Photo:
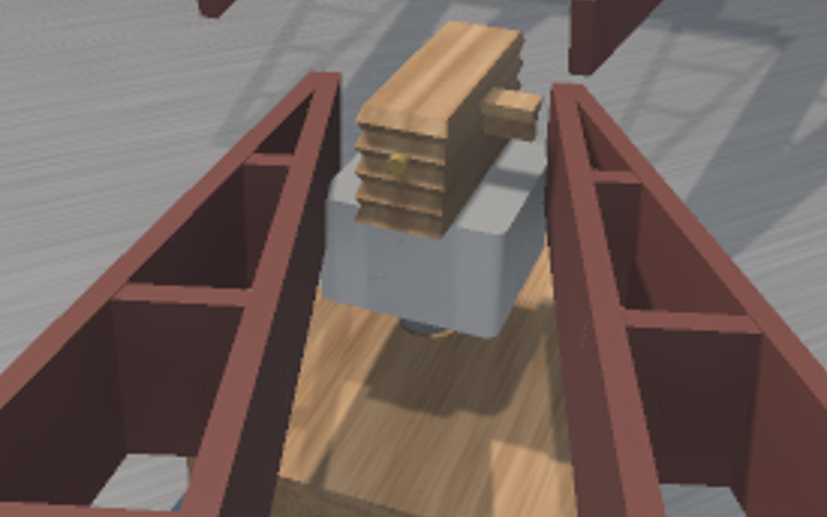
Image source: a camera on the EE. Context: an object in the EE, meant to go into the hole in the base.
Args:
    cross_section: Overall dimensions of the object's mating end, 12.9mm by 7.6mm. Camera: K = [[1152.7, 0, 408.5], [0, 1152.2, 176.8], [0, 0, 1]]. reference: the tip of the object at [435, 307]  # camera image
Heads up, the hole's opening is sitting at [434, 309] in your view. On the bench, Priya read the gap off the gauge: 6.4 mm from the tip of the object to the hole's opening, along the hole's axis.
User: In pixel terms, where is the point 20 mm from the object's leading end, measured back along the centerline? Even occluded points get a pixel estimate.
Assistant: [442, 168]

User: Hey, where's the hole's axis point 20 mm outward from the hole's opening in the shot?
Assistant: [441, 181]

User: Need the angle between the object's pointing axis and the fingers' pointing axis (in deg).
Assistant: 90

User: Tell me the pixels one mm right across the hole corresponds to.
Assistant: 7.3

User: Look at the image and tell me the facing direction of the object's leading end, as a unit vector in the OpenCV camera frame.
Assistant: [-0.04, 0.89, 0.46]

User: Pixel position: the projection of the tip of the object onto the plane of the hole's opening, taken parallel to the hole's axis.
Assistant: [433, 347]

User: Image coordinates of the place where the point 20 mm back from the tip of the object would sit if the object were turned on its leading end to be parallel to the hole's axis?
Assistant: [442, 168]

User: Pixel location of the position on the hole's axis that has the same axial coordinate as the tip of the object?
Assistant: [436, 270]

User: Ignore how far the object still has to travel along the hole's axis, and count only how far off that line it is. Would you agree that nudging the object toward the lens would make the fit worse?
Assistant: Yes

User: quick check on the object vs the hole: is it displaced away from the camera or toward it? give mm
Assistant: toward the camera, 8.8 mm

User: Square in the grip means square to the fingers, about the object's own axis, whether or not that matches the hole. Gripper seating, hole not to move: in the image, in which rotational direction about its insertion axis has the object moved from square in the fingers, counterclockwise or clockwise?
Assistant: Clockwise

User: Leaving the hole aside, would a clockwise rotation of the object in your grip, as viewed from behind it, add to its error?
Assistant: Yes

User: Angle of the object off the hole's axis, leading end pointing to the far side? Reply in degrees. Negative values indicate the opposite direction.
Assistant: 0

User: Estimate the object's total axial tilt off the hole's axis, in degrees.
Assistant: 0

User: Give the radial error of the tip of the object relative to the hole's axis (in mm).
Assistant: 8.8
